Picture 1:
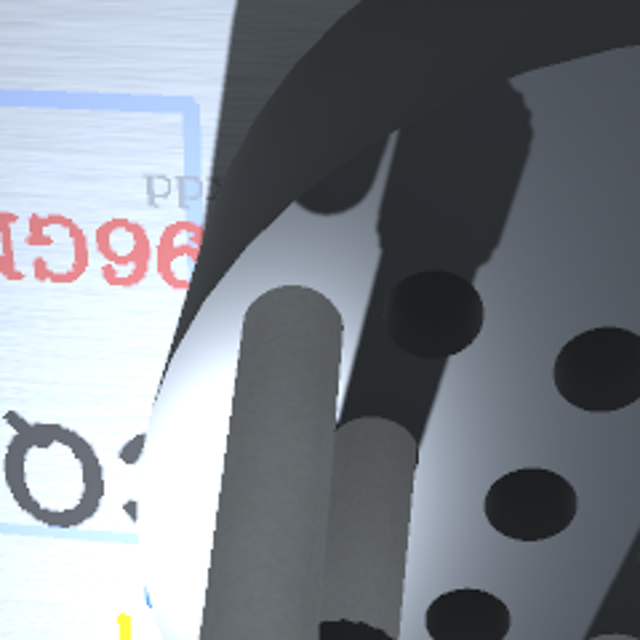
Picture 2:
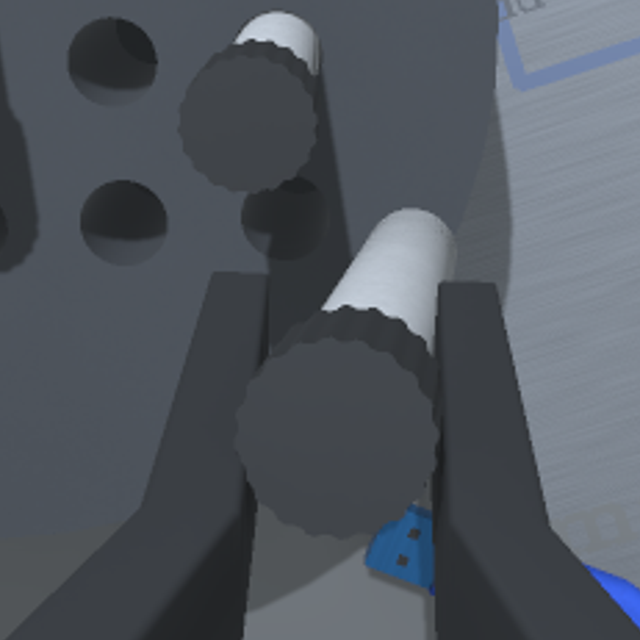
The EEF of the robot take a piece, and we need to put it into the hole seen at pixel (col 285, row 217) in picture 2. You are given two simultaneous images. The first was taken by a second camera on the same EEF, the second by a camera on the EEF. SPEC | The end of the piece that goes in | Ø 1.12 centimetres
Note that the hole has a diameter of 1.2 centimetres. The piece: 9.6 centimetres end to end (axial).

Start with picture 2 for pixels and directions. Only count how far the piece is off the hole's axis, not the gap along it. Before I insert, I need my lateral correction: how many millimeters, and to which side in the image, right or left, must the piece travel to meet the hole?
17 mm, left

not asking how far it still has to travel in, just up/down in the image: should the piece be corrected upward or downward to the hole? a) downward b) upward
b

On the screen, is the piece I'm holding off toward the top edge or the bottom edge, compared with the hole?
bottom

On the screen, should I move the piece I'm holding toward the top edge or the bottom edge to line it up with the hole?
top

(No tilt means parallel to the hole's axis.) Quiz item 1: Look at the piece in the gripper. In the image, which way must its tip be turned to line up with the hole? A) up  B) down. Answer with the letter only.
A

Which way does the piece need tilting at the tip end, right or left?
Left
